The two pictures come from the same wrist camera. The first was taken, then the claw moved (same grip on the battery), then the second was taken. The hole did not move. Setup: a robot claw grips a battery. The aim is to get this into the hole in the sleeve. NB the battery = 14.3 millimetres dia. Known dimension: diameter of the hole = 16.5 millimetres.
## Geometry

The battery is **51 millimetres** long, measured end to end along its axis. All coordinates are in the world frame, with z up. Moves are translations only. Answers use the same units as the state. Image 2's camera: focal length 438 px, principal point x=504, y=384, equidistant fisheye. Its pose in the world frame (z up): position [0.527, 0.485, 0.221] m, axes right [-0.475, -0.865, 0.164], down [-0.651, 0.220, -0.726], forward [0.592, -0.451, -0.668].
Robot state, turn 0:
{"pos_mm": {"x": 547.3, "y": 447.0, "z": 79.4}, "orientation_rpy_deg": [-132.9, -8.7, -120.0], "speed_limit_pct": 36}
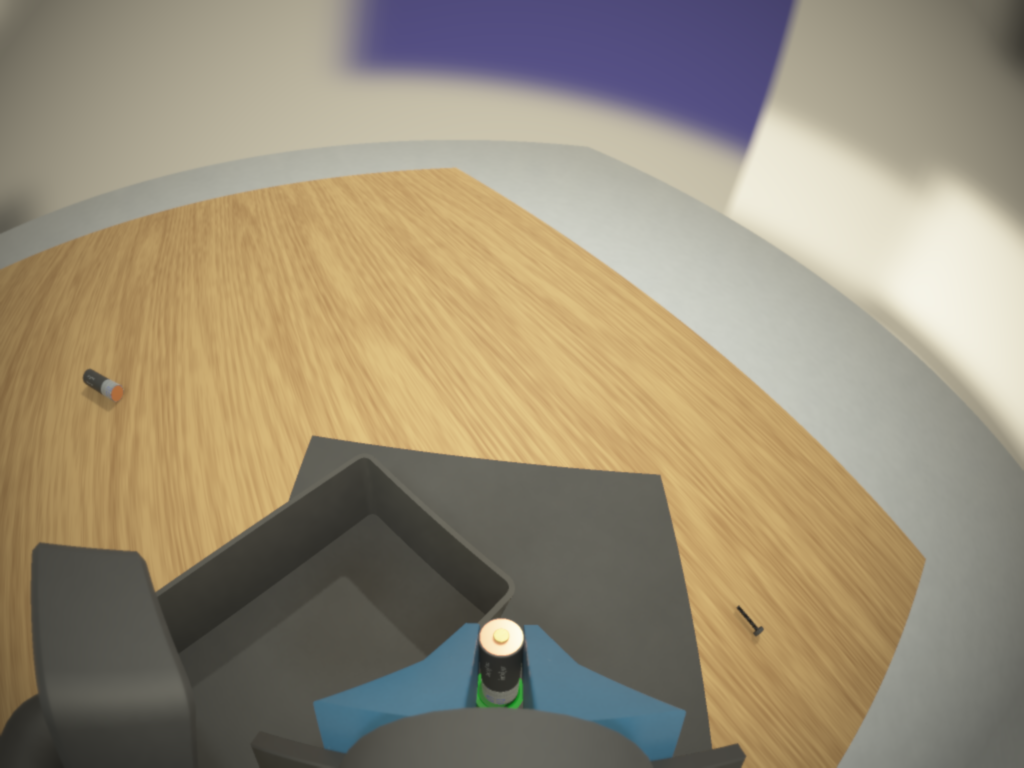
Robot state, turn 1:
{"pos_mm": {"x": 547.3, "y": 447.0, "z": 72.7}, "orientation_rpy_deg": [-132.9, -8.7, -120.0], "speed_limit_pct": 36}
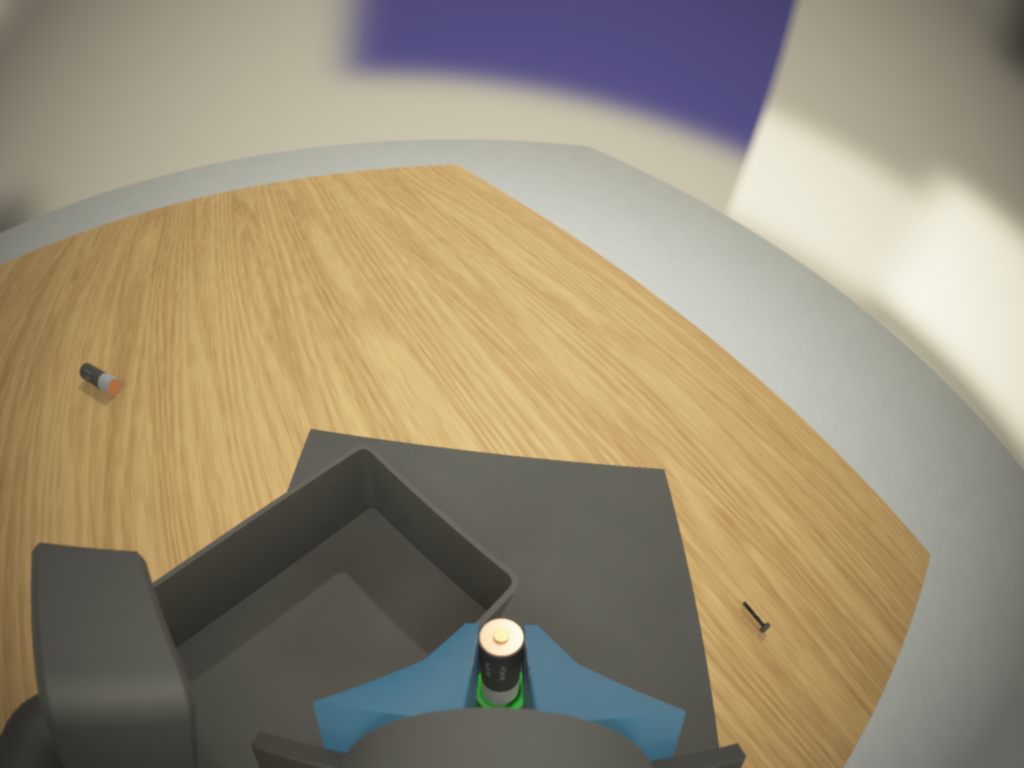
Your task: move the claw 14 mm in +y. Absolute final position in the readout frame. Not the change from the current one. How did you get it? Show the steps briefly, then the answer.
Now at {"x": 547.3, "y": 447.0, "z": 72.7}
Move by {"x": 0.0, "y": 14.0, "z": 0.0}
x: 547.3 + 0.0 = 547.3
y: 447.0 + 14.0 = 461.0
z: 72.7 + 0.0 = 72.7
=> {"x": 547.3, "y": 461.0, "z": 72.7}

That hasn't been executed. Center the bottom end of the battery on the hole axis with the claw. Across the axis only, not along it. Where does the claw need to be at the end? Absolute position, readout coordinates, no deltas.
{"x": 547.2, "y": 445.9, "z": 72.7}
